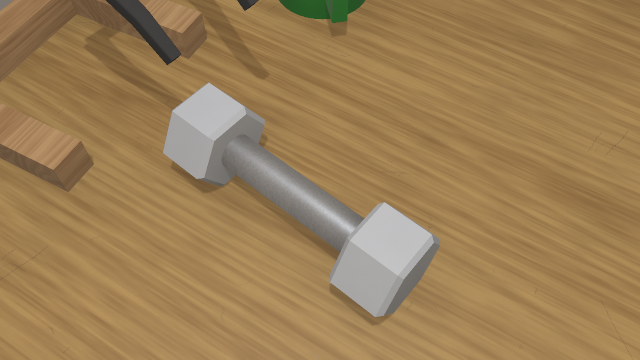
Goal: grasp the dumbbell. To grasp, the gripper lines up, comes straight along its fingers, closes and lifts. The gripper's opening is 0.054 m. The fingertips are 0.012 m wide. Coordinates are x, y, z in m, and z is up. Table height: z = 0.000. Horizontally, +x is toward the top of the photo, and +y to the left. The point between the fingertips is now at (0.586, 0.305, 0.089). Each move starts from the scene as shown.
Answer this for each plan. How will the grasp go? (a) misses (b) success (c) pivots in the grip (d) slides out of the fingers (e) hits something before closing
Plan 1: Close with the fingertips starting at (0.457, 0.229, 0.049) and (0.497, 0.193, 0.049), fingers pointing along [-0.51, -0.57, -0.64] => d
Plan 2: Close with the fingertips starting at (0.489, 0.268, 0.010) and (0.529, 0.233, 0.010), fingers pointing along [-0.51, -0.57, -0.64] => b
